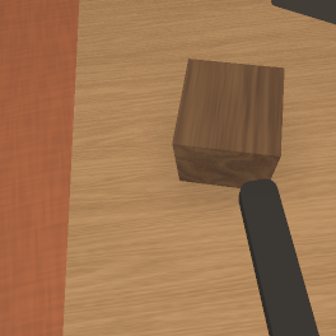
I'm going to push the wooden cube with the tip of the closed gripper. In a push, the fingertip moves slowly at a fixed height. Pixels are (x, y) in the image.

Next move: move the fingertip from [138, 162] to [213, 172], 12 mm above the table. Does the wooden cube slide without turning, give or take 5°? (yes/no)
no
